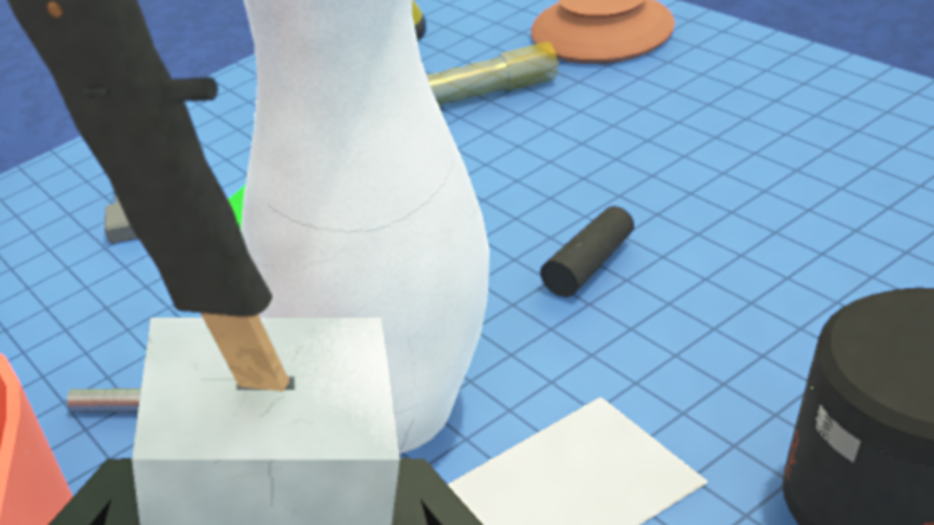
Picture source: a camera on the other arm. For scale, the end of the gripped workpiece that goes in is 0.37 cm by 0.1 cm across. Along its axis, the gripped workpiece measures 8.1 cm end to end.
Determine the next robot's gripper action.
Swing the gripped workpiece's rear end 19° right and 4° to the far side, pivoting on its tip. Roll it 26° counterclockwise, as seen from its rear end. Move the gripped workpiece 1 mm to the far side. Then slide it straight in.
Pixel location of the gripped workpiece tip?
(264, 383)
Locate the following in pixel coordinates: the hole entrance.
(265, 383)
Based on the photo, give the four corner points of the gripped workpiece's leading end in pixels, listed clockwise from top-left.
(244, 375), (290, 381), (284, 392), (238, 386)
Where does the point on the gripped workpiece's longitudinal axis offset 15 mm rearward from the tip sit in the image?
(181, 218)
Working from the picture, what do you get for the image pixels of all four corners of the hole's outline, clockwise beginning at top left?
(236, 376), (294, 376), (295, 390), (236, 390)
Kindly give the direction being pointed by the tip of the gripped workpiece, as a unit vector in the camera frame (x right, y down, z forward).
[0.33, 0.66, 0.67]
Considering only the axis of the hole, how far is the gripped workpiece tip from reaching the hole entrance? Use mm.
1 mm
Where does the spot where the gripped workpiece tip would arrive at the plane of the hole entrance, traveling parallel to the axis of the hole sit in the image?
(264, 393)
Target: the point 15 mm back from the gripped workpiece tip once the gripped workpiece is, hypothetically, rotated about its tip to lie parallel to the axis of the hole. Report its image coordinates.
(263, 197)
